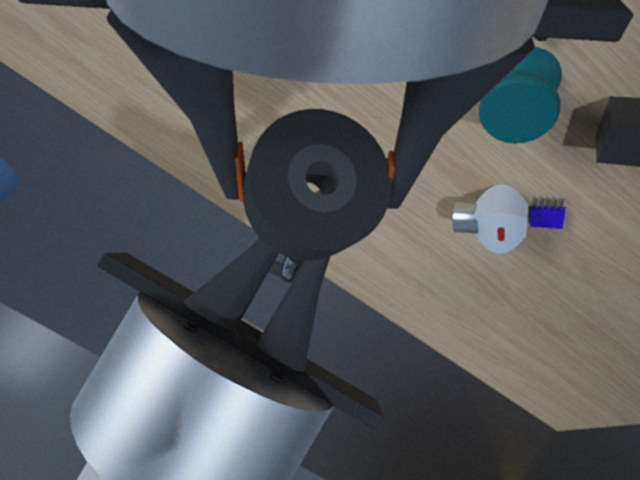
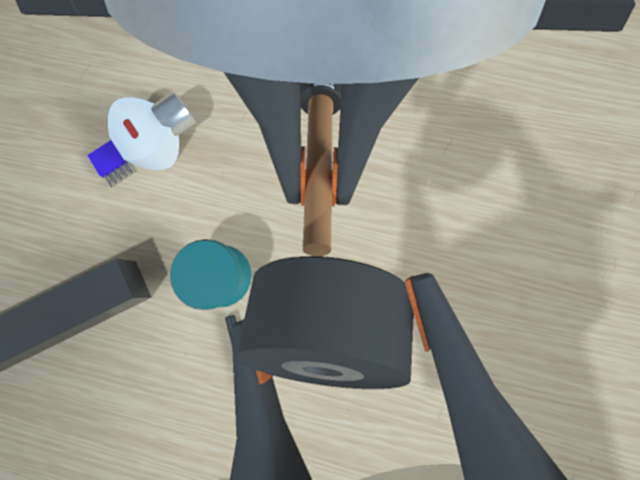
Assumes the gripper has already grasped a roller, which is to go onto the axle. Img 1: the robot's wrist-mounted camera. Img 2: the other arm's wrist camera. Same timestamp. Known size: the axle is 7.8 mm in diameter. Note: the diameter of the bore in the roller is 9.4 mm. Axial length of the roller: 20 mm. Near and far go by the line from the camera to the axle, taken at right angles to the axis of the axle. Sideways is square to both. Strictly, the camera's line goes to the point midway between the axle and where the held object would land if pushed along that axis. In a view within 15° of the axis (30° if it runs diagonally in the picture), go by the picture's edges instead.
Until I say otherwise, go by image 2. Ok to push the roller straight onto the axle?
Not yet. Swing the roller's back end 6° to the right, pivoting on its leading end. Shift the roller 4.3 mm to the left and 6.4 mm further from the camera. Then guide it straight on.

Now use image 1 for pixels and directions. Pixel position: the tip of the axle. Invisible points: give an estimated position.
(322, 200)

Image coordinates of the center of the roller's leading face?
(306, 197)

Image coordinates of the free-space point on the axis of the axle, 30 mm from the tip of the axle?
(338, 167)

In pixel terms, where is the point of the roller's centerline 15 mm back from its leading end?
(318, 182)

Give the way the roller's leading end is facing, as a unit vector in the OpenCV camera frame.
[-0.24, 0.18, 0.95]

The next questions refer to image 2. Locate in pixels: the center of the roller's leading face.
(333, 288)

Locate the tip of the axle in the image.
(316, 250)

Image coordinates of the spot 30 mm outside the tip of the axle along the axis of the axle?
(313, 363)

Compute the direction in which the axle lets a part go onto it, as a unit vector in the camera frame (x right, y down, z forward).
[0.02, -0.89, 0.46]

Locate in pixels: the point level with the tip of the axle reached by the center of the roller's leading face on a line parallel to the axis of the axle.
(333, 239)

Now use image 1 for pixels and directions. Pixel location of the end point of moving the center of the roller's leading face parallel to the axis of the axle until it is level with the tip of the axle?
(302, 210)
